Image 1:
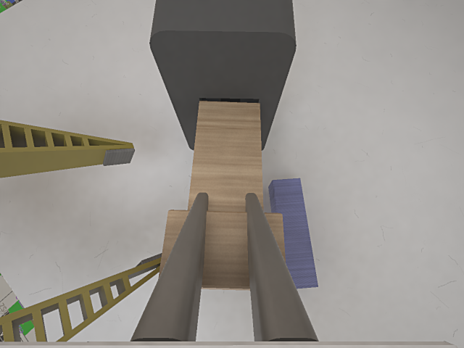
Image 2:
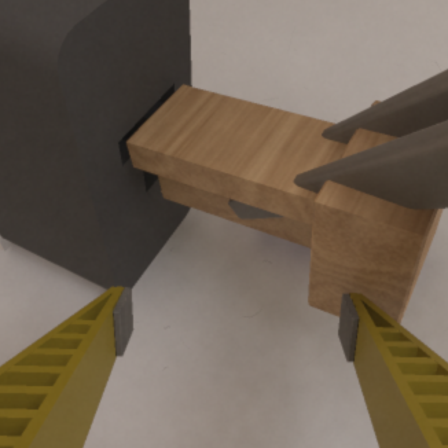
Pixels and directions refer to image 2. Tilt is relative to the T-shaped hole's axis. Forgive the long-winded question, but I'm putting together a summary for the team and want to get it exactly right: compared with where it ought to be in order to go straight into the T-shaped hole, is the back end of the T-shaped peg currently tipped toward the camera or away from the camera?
Toward
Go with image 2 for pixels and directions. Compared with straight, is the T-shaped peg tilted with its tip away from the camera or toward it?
It's tilted with its tip away from the camera.
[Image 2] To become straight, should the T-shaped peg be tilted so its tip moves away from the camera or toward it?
It should be tilted so its tip moves toward the camera.
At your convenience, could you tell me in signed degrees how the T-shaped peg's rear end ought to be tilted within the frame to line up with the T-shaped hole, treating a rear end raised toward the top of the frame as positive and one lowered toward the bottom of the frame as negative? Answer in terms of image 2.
-5°
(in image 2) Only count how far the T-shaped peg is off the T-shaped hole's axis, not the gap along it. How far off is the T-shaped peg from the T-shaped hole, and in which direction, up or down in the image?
0.9 mm up
